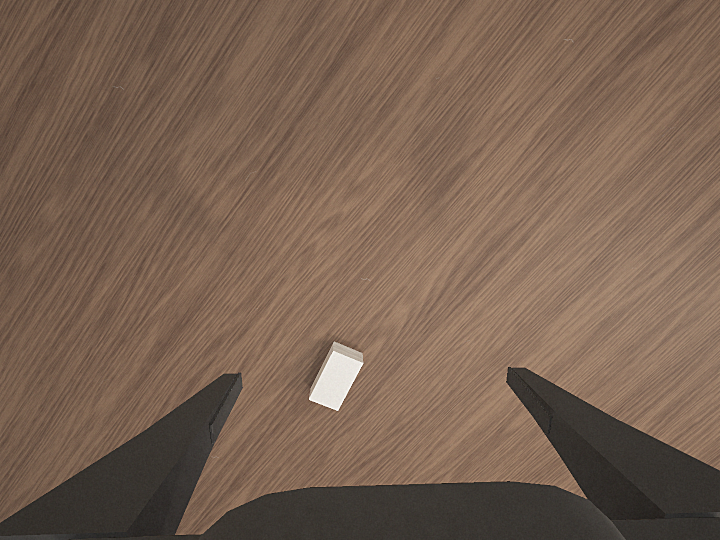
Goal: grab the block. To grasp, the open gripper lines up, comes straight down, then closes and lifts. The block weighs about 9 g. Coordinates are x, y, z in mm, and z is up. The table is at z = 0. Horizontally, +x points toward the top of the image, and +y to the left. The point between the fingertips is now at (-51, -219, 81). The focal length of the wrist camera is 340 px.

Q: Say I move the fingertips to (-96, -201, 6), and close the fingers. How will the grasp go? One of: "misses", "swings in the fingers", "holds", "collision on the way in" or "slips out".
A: holds
